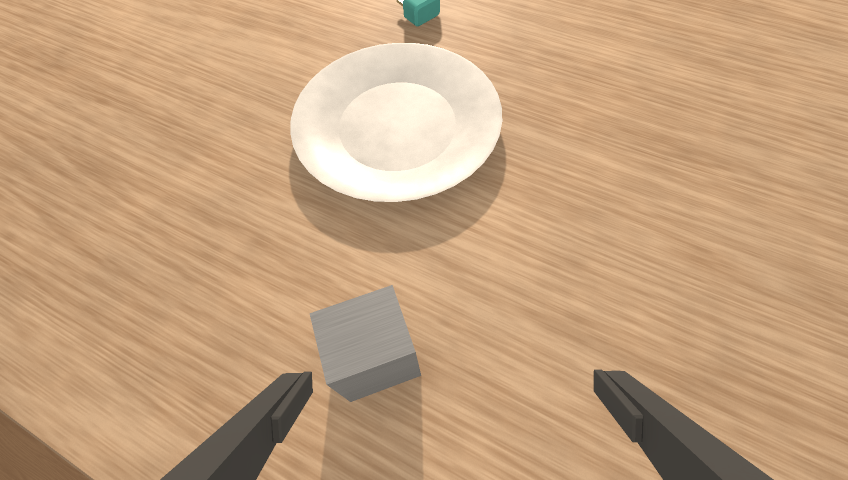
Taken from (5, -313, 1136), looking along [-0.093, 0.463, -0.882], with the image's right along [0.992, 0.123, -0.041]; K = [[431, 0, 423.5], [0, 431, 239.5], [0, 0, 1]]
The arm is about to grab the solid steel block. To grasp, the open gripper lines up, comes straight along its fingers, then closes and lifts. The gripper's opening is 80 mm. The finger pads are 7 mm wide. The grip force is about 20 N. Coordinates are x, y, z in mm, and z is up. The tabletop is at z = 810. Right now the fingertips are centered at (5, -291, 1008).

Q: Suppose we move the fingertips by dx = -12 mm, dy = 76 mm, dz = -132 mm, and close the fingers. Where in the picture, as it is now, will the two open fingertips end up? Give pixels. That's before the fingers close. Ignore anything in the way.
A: (377, 294) and (502, 292)

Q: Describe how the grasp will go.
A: A finger hits the solid steel block on the way in.

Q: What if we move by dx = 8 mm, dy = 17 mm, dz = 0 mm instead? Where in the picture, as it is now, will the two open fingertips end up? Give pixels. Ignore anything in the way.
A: (350, 328) and (615, 325)

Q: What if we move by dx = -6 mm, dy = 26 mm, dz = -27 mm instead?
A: (332, 322) and (549, 319)

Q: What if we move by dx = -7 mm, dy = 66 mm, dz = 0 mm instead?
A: (337, 190) and (560, 185)
